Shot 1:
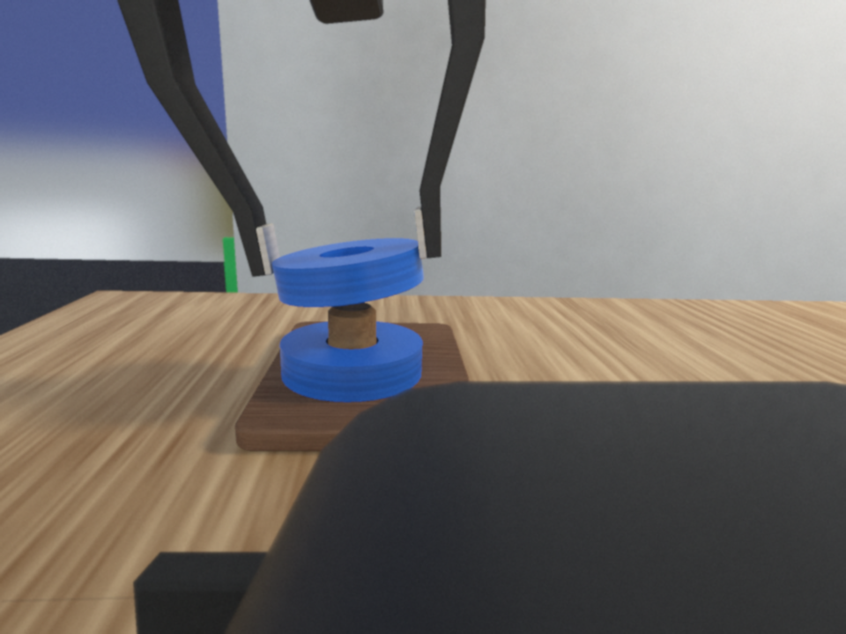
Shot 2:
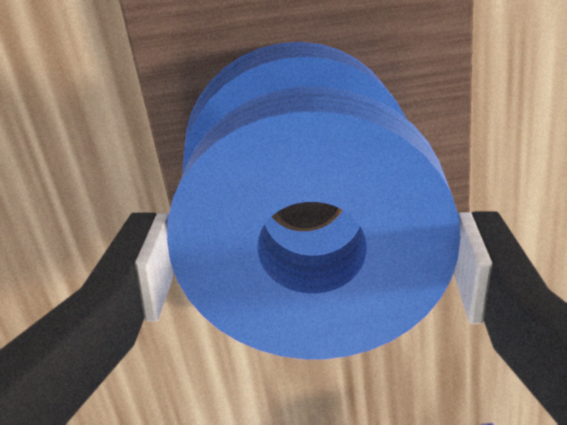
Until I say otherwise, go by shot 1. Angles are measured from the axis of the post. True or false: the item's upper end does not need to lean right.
false
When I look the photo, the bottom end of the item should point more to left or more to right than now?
left
